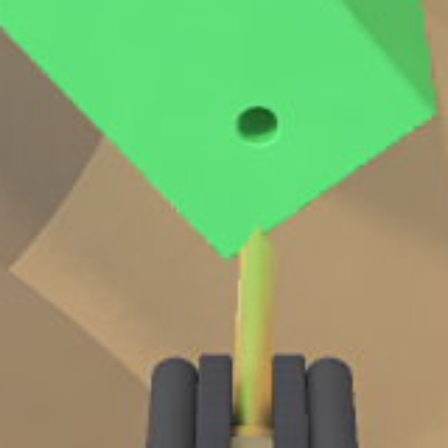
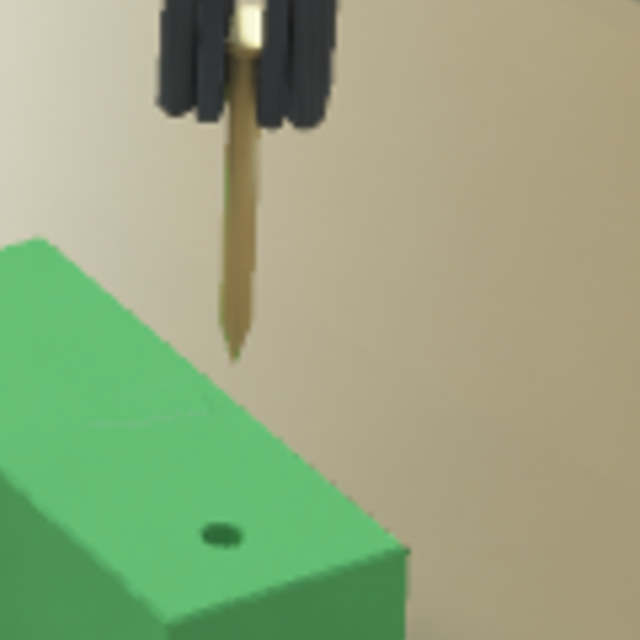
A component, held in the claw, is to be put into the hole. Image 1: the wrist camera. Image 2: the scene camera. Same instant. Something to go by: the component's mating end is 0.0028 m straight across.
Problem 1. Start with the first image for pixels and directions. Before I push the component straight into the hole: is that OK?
Yes. It's lined up and straight, so slide it straight in.
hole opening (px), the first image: (258, 126)
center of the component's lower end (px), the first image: (258, 228)
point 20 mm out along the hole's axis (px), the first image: (255, 245)
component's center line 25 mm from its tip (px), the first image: (252, 411)
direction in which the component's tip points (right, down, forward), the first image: [0.02, -0.60, 0.80]
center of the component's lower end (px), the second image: (233, 362)
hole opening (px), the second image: (223, 534)
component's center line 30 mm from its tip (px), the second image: (246, 46)
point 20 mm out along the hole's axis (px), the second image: (233, 330)
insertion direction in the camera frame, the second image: [-0.03, 0.88, 0.47]
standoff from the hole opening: 17.0 mm
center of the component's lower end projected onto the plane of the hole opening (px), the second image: (225, 536)
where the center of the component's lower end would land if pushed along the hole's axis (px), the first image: (260, 129)
